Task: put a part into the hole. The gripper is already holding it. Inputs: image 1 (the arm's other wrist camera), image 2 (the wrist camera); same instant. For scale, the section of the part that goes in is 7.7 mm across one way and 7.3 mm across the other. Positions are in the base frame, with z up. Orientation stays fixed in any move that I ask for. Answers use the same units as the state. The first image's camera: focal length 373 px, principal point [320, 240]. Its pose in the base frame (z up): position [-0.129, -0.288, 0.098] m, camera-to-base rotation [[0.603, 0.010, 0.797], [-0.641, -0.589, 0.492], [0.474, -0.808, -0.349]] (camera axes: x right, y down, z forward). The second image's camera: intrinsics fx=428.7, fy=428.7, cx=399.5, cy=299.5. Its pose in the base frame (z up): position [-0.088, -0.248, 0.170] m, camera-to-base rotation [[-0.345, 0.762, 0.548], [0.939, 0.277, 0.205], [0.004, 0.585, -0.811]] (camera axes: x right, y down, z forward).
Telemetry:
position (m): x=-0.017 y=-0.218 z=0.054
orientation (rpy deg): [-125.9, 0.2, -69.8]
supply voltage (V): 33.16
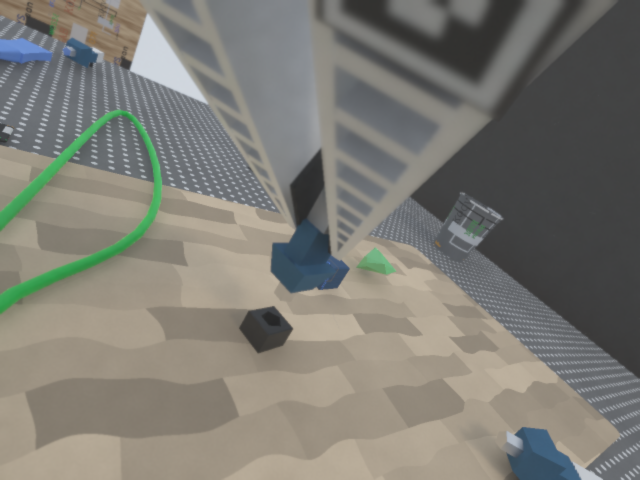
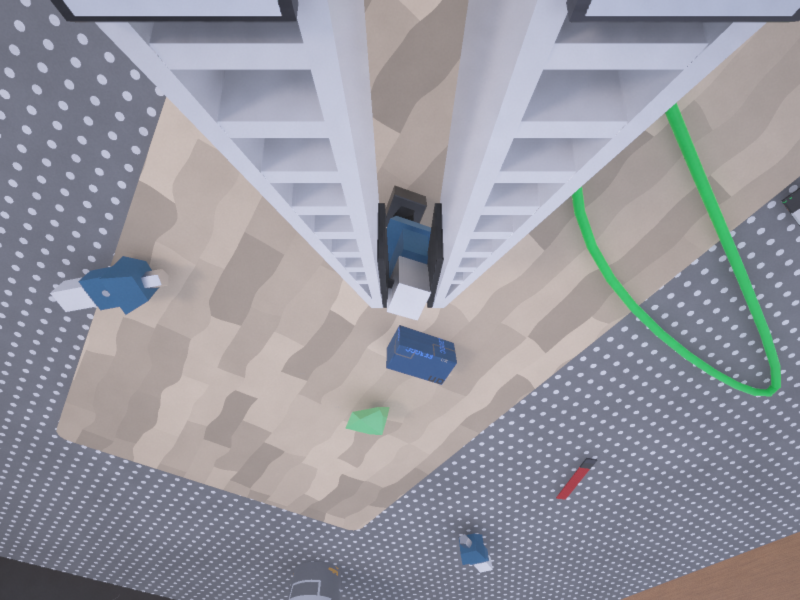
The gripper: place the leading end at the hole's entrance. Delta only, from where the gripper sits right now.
x=0.001 y=0.000 z=-0.012
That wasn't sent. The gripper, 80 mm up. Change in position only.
x=0.000 y=0.000 z=0.080
